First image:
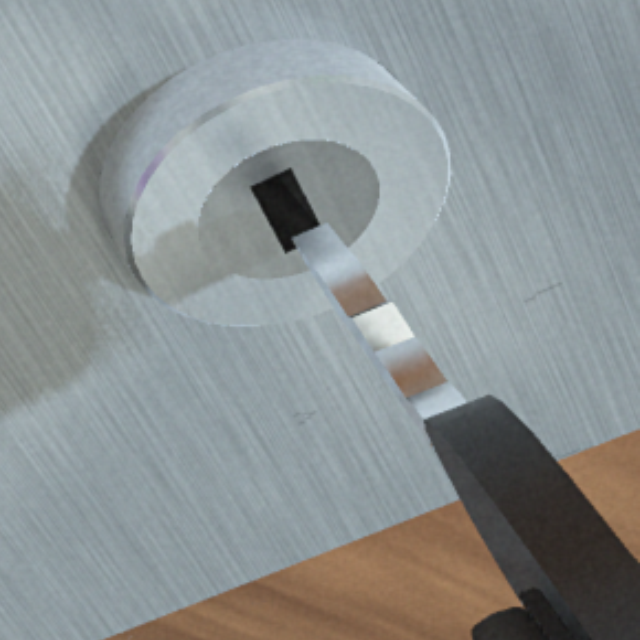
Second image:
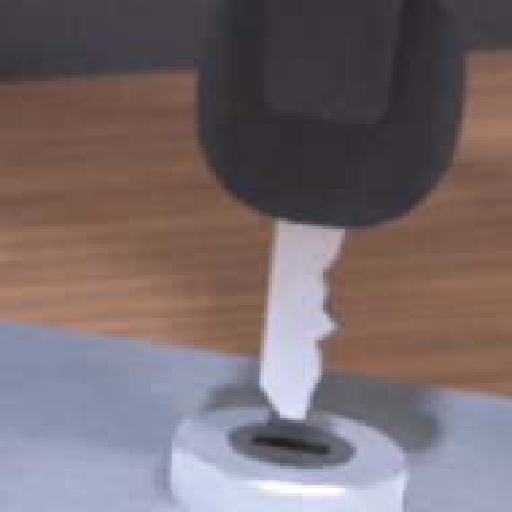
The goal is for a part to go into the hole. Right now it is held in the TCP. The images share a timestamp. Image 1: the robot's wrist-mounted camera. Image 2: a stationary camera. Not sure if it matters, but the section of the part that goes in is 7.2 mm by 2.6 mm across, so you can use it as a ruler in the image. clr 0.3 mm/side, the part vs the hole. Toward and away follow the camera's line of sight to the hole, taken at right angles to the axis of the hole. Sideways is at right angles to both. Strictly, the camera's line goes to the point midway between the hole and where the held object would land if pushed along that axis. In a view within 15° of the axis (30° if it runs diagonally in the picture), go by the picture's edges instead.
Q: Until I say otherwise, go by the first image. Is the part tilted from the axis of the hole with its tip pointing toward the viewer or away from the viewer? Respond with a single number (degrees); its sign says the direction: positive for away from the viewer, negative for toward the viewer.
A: 0
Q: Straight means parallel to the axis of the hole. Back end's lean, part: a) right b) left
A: b
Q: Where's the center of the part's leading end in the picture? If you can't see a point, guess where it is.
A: (314, 240)
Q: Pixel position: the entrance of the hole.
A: (287, 211)
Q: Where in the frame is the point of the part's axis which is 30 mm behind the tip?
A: (589, 615)
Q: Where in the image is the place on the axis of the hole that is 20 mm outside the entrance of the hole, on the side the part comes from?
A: (450, 415)
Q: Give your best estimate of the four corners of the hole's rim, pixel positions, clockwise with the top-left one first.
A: (249, 186), (290, 166), (325, 234), (285, 253)
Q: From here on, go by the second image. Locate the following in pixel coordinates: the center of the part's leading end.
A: (294, 414)
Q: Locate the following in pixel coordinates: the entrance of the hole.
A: (291, 445)
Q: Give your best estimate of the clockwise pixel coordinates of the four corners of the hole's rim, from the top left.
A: (256, 434), (331, 446), (326, 456), (251, 444)
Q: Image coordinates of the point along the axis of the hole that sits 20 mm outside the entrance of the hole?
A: (313, 256)
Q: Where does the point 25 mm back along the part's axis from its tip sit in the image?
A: (321, 172)
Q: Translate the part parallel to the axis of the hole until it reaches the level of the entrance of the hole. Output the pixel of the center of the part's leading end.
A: (290, 445)
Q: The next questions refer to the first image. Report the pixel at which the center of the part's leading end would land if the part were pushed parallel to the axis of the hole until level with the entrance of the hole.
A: (290, 210)
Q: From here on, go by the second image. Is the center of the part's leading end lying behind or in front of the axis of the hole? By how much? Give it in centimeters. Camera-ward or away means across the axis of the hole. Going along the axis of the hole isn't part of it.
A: In front, 0.02 cm
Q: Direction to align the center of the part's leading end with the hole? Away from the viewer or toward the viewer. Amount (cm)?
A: Away, 0.02 cm
